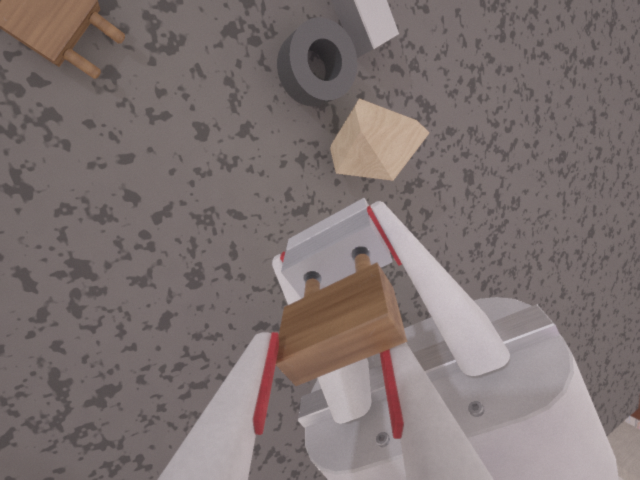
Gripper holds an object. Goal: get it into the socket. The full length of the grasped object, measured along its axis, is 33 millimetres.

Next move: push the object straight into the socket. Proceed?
Yes. It's lined up and straight, so guide it straight in.
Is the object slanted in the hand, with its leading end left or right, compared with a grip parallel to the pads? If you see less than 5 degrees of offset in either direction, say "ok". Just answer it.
ok
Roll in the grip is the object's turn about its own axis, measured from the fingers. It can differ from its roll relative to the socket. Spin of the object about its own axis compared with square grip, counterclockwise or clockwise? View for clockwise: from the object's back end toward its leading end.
Counterclockwise
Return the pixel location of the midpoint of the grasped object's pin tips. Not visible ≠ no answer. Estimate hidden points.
(336, 271)
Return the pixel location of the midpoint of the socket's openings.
(335, 267)
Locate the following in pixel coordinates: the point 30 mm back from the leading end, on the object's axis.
(338, 343)
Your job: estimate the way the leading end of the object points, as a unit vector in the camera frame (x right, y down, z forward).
[0.03, -0.47, 0.88]
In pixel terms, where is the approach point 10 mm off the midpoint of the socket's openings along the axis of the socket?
(336, 285)
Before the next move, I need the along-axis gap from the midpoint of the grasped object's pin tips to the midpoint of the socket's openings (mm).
2.5 mm
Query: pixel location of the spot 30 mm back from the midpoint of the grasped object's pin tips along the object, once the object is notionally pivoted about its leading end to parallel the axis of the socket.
(338, 343)
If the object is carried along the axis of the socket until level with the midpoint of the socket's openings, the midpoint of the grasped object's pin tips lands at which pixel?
(336, 267)
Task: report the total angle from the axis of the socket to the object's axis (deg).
0 degrees
